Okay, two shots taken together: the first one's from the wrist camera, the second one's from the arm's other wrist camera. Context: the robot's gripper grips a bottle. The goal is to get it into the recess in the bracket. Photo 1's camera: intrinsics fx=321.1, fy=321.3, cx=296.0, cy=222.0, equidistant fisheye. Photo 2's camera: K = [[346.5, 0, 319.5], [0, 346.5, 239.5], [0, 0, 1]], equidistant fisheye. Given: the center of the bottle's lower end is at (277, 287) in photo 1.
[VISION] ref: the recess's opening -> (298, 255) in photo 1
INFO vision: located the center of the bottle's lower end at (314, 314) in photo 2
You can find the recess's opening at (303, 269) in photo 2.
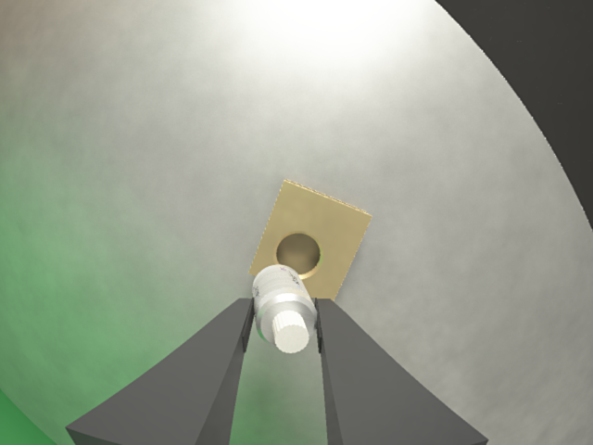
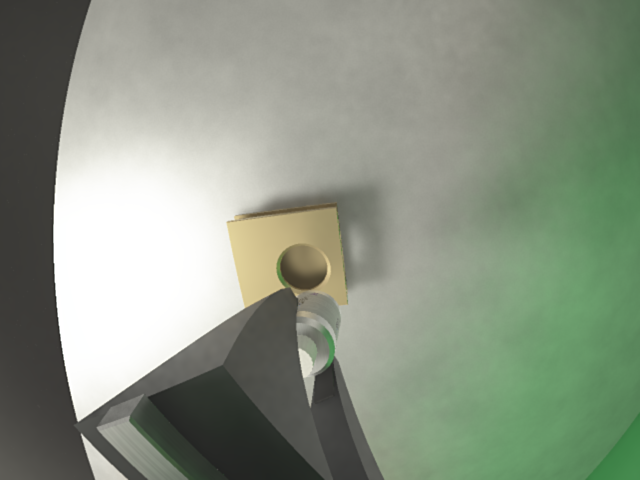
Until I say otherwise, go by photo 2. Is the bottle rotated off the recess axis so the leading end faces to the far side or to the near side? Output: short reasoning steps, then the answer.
If it were straight, the bottle would be seen about 28° from end-on
It's seen about 21° from end-on
Its back end leans 28 - 21 = 7° to the near side, so its leading end points to the far side
So: Far side

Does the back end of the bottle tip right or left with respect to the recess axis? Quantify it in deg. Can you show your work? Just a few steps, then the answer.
Leading end at (314, 314)
30 mm back along its center line: (305, 337)
If it were straight, that would be at (310, 346)
The difference has a component of 6.8 px left
At about 2.33 px/mm, that's 6.8 / 2.33 = 2.9 mm
Its back end leans asin(2.9 / 30) = 6° that way, so its leading end points right
So: 6° left

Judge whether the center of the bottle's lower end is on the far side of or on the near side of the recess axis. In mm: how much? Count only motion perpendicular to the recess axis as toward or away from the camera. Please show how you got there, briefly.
Photo 2: leading end at (314, 314), recess at (303, 269)
Photo 1: leading end at (277, 287), recess at (298, 255)
Let g be the gap along the axis, d the offset away from photo 2's camera, and s the offset to the right in photo 2
s ≈ 11.5 mm
In photo 2 it looks 20.5 mm out along the axis: 0.37 g + 0.93 d - 0.07 s = 20.5
In photo 1 it looks 17.1 mm out along the axis: 0.28 g - 0.64 d + 0.71 s = 17.1
Solving: g = 44.1 mm, d = 5.3 mm
So: 5.3 mm to the far side

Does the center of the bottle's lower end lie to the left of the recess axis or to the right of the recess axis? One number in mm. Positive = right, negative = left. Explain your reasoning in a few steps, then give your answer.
Leading end at (314, 314), recess at (303, 269)
Gap along the axis ≈ 44.1 mm
Pushed straight in, it lands at (319, 281)
Its miss has a component of 18.5 px right
Scale that way ≈ 1.61 px/mm
Offset = 18.5 / 1.61 = 11.5 mm
So: +11.5

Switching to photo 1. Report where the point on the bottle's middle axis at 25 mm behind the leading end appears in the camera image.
(282, 306)

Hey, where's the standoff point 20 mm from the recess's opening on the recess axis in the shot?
(298, 264)

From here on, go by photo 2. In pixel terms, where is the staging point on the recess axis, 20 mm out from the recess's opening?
(299, 282)

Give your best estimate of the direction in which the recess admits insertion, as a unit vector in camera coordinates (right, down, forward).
[0.05, -0.27, 0.96]

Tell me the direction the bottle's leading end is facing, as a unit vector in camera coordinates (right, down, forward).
[0.12, -0.13, 0.98]

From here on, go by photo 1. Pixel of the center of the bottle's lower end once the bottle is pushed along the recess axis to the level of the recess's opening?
(280, 262)
